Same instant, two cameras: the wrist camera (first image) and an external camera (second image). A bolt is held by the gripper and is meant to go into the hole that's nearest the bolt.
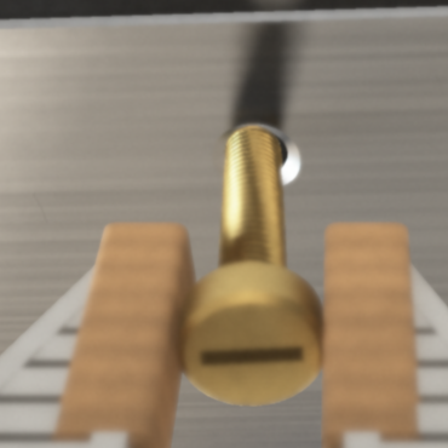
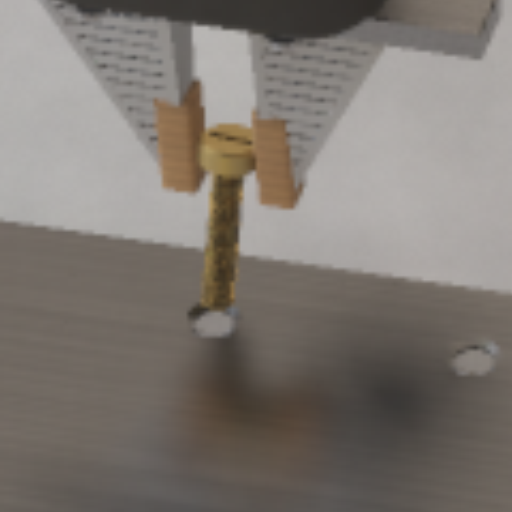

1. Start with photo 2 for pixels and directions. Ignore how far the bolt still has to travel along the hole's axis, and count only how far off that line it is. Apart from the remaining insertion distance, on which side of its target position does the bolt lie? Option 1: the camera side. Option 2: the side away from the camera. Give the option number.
2

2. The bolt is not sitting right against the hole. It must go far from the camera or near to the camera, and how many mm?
Near to the camera, by 2 mm.

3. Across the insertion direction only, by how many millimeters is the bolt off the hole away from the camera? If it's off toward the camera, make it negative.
+2 mm

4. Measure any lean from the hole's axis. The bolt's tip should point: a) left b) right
b

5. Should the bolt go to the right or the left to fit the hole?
It should go to the left.

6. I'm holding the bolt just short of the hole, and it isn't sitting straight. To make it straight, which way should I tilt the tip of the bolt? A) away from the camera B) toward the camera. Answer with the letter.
A

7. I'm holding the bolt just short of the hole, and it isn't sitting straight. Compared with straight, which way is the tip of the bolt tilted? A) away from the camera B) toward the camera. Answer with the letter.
B

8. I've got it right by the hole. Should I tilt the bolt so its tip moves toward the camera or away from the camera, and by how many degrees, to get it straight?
Tip away from the camera, 9°
